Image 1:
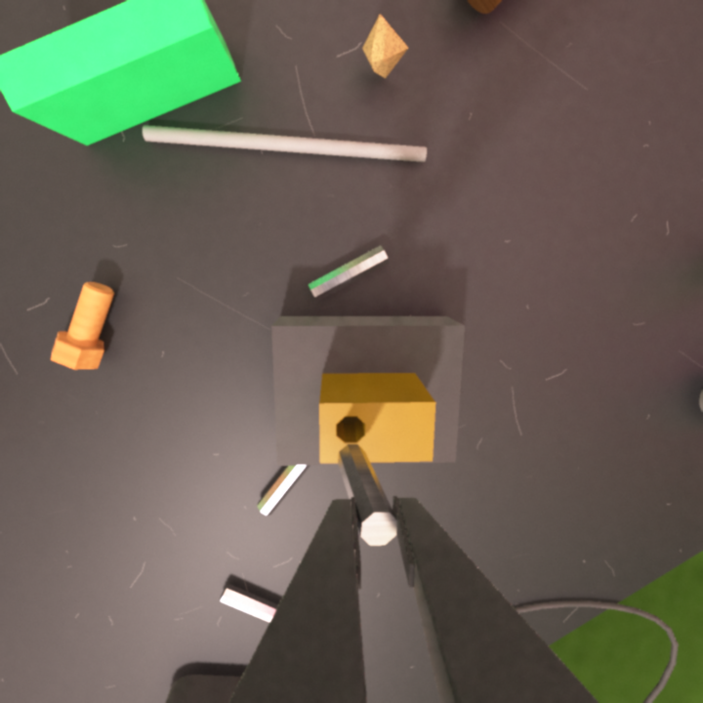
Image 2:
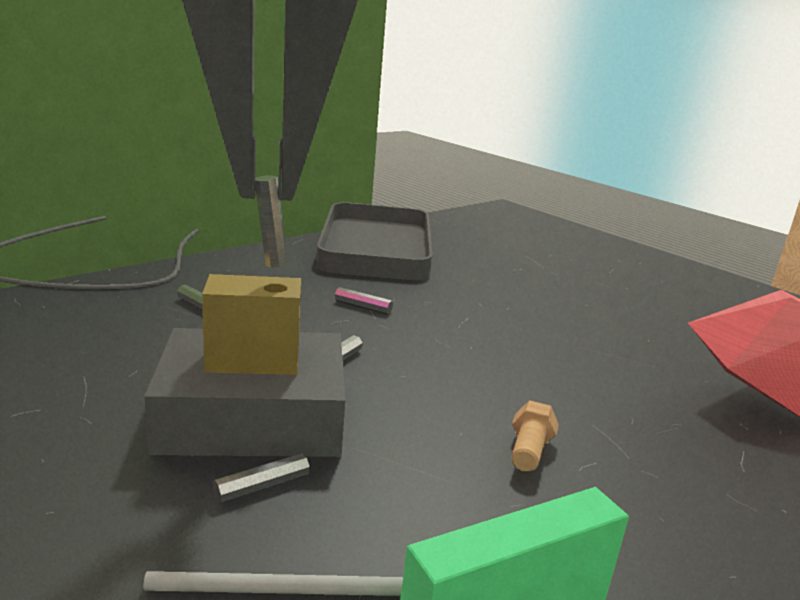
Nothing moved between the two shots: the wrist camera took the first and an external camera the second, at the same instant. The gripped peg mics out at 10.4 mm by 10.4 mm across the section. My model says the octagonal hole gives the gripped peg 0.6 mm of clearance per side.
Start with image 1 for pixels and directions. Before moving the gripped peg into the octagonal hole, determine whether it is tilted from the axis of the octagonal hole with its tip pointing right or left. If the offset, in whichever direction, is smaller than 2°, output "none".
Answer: left
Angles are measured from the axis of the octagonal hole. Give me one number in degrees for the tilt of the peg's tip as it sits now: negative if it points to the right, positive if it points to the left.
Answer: +7.8°
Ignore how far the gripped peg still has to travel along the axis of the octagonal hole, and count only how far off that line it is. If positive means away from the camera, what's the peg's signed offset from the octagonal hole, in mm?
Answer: +6 mm
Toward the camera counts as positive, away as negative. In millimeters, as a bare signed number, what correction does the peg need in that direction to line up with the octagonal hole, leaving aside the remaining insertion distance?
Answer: 6
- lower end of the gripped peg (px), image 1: x=351, y=456
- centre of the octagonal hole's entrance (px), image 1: x=350, y=430
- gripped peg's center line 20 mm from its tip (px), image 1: x=362, y=484
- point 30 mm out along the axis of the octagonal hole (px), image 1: x=354, y=466
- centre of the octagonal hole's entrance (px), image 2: x=275, y=287
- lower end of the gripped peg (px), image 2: x=276, y=263
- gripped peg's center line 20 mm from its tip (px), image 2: x=271, y=225
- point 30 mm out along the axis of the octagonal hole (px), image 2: x=276, y=231
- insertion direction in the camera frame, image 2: [-0.09, 0.91, 0.40]
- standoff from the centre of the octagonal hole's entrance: 11 mm
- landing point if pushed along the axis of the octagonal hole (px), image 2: x=276, y=283
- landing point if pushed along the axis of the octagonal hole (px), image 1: x=350, y=444
